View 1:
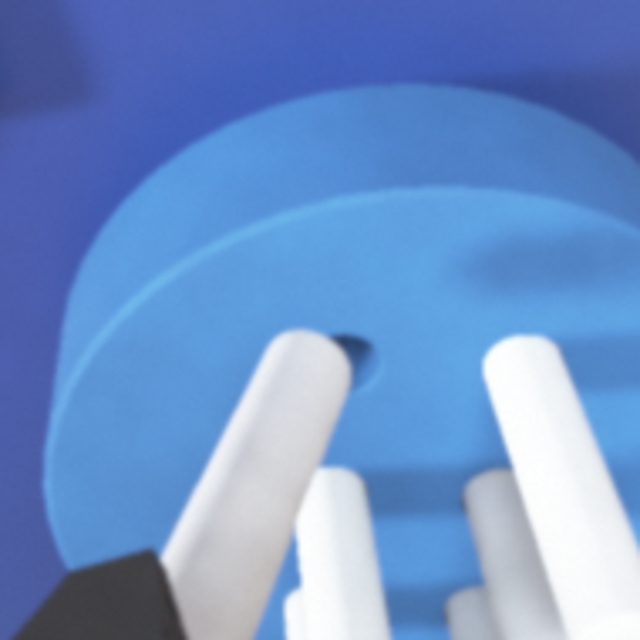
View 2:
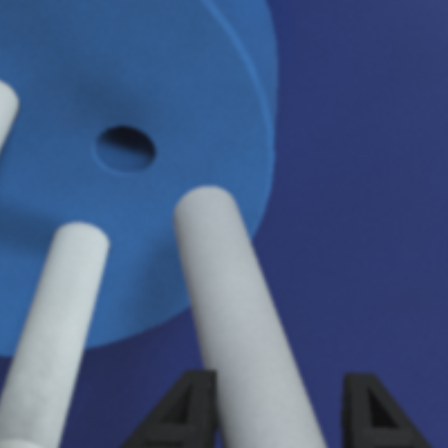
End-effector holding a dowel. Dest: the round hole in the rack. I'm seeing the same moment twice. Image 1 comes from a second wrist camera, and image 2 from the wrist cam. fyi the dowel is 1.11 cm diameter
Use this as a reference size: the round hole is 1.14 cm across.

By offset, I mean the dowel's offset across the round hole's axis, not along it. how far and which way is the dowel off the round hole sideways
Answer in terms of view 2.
16.3 mm right
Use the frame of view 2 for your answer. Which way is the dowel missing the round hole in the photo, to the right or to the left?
It's missing it to the right.
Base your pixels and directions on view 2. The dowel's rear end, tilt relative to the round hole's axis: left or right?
right
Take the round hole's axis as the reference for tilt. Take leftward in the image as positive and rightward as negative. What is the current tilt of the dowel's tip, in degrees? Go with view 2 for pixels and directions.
10°
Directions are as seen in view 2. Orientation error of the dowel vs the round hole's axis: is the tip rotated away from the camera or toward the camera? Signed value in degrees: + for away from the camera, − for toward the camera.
+19
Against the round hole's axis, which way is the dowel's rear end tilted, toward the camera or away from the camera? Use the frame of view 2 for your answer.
toward
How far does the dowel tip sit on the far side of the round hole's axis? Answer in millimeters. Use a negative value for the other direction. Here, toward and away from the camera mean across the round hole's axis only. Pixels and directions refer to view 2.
-3.6
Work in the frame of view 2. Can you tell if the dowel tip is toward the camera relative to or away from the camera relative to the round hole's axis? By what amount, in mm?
toward, 3.6 mm
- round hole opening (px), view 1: (342, 366)
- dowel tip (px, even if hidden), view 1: (311, 362)
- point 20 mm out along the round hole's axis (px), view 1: (359, 472)
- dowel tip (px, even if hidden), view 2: (204, 212)
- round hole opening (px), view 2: (124, 151)
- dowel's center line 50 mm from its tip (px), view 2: (263, 413)
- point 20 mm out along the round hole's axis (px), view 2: (103, 230)
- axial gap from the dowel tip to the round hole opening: 15.9 mm
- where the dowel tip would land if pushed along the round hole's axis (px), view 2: (212, 151)
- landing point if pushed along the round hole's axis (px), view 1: (300, 283)
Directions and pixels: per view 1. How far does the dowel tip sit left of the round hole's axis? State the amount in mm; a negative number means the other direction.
+4.1
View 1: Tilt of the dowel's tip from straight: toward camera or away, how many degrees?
Away, 10°
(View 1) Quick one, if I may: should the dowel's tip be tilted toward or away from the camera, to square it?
Toward
